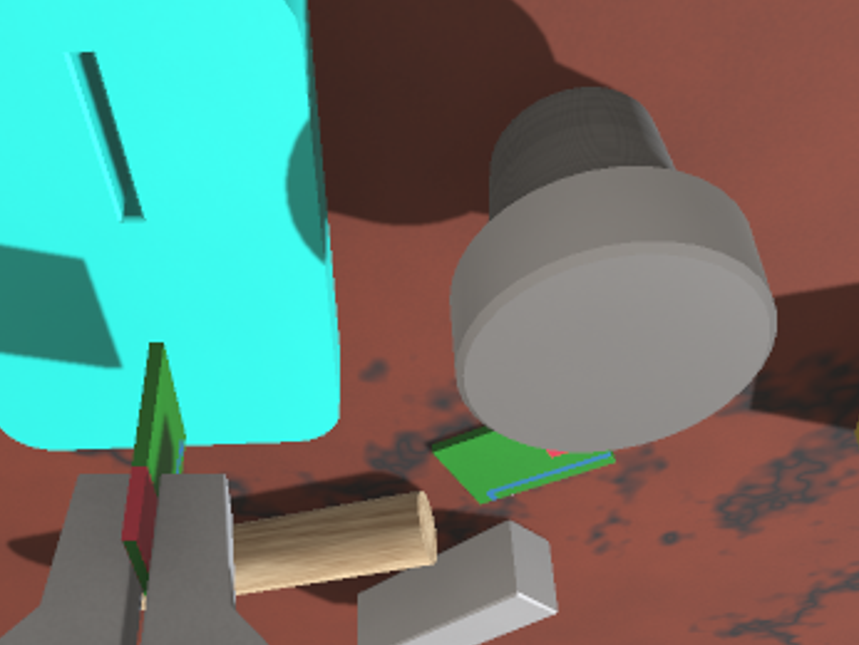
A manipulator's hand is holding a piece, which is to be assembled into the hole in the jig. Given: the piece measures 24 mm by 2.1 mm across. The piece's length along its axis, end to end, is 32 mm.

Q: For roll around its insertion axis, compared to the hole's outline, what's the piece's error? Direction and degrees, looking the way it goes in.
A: Clockwise 4°
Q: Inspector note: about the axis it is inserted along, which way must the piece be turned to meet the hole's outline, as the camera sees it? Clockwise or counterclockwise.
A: counterclockwise
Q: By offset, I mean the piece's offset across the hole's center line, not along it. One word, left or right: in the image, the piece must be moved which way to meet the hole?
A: left
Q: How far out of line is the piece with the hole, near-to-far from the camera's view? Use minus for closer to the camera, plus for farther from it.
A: +32.8 mm
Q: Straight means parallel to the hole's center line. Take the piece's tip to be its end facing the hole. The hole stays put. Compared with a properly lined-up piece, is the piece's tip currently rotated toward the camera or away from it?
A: The tip is rotated 3° toward the camera.
